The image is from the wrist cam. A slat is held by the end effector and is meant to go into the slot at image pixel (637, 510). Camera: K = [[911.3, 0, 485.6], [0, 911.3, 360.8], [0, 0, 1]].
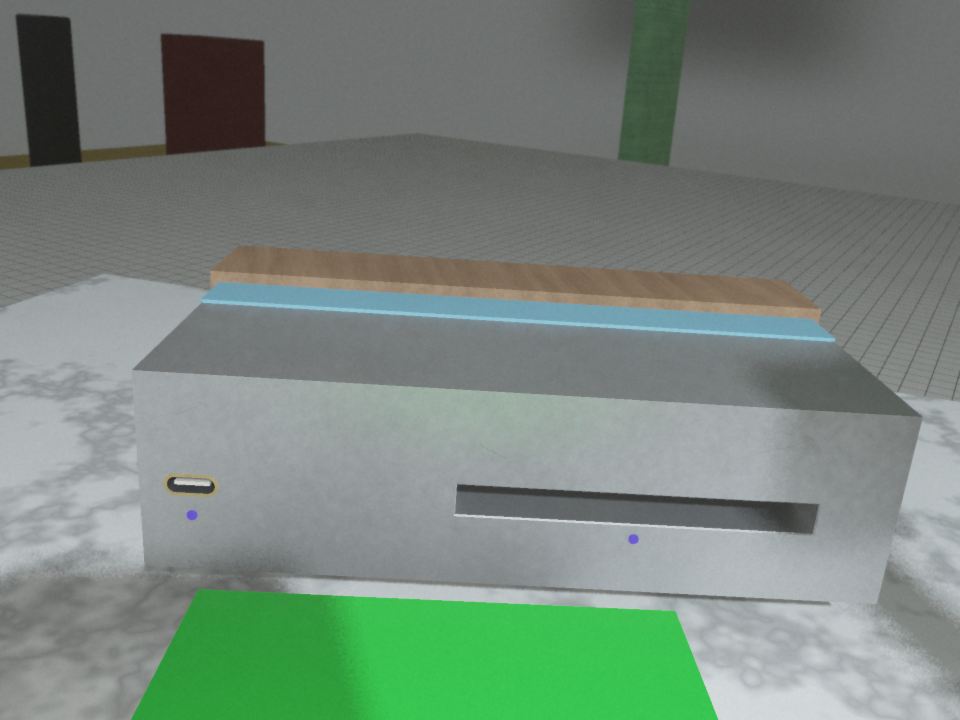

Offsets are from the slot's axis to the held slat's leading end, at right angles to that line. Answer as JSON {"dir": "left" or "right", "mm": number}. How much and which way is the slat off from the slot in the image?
{"dir": "left", "mm": 35.4}

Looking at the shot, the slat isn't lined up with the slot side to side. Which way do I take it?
Right

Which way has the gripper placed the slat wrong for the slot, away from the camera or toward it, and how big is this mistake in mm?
Toward the camera, 10.8 mm.

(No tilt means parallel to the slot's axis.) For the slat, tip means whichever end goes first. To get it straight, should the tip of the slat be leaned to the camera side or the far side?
Lean it 2° to the camera side.

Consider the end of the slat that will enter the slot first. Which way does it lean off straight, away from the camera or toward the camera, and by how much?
Away from the camera, 2°

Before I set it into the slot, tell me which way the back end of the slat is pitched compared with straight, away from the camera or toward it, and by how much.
Toward the camera by 2°
